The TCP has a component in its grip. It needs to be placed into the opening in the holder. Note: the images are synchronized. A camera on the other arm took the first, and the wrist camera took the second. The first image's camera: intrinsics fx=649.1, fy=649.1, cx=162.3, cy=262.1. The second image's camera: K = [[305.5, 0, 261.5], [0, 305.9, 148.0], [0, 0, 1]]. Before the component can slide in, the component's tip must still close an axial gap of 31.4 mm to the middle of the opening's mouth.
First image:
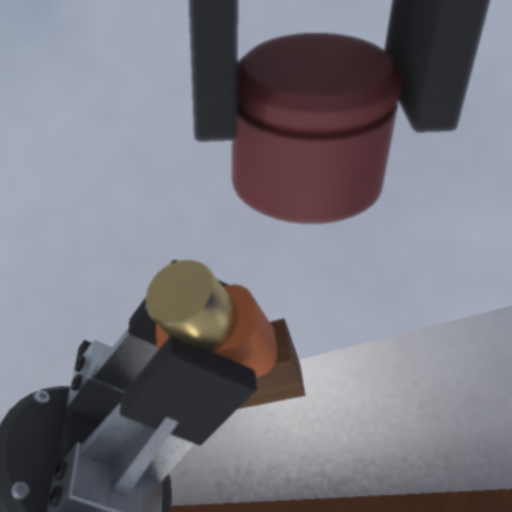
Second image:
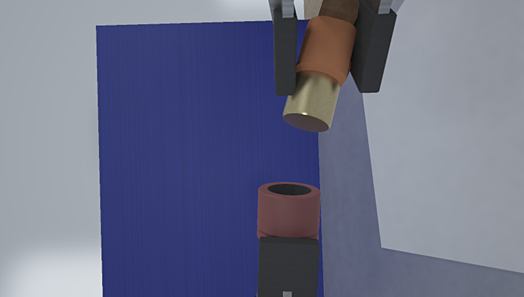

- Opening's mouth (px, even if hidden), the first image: [305, 180]
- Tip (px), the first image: [178, 290]
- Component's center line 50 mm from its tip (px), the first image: [246, 374]
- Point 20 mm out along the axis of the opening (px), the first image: [298, 258]
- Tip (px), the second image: [305, 123]
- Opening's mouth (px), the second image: [289, 189]
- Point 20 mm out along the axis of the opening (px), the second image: [291, 145]
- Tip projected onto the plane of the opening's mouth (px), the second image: [301, 207]
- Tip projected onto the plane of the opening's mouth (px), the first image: [170, 176]
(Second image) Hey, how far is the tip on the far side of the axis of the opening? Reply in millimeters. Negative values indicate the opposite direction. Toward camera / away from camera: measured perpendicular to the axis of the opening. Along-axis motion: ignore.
-25.8
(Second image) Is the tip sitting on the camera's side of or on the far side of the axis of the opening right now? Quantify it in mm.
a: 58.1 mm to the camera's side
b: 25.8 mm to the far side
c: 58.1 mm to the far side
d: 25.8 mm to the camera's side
d
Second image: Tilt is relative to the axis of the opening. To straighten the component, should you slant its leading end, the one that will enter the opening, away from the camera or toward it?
away
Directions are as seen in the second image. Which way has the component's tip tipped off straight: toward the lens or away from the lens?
Toward the lens, by 22°.
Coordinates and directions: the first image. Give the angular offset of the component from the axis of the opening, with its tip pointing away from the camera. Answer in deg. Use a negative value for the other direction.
-16
